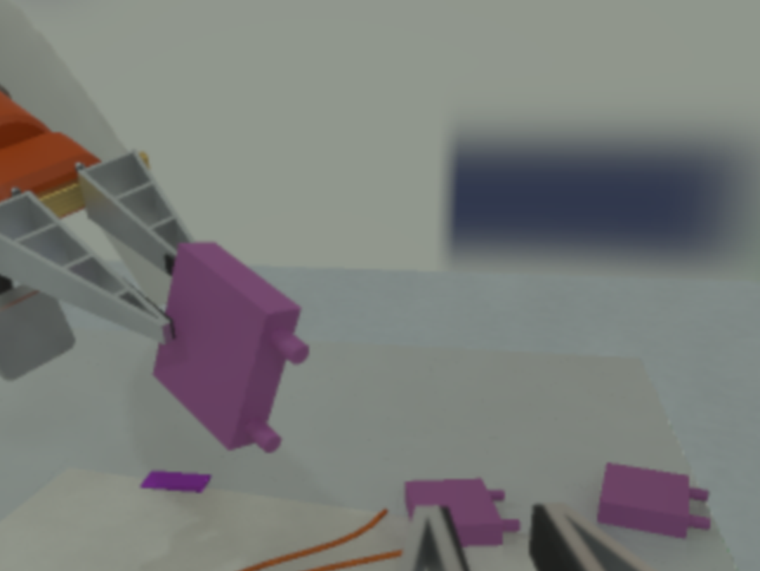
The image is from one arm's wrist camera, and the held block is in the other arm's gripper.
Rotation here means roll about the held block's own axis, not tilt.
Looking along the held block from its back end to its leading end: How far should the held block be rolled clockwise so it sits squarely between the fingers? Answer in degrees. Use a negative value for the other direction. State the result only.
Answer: 21.2
